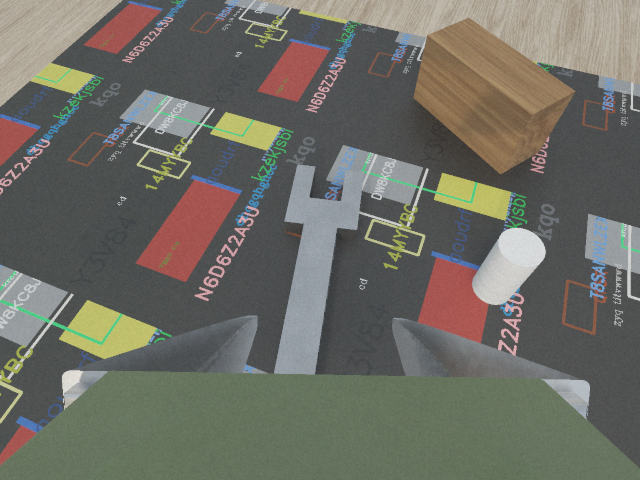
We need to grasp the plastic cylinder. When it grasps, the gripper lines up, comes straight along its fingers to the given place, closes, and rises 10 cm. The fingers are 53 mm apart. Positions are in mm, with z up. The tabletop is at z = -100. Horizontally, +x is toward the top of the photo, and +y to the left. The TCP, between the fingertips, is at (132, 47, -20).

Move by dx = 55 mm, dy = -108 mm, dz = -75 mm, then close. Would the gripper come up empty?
No
